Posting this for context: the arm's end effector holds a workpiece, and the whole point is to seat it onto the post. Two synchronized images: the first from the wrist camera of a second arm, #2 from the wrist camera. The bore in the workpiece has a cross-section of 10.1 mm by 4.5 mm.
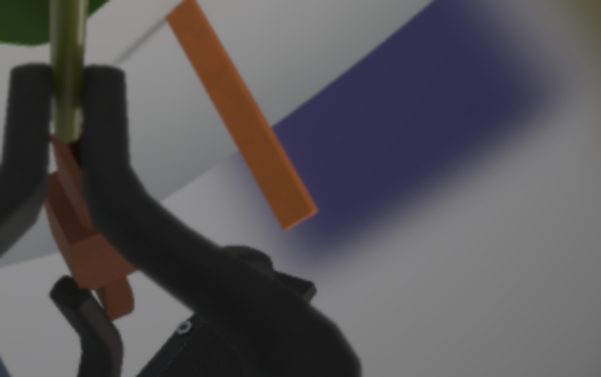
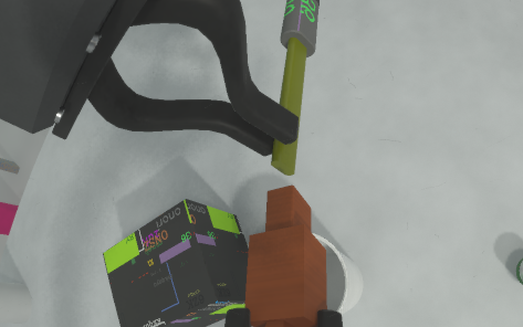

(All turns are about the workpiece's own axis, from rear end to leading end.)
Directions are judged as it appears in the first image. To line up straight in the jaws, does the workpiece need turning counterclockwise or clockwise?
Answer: counterclockwise
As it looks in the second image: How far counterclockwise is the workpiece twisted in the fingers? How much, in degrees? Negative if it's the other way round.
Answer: 25
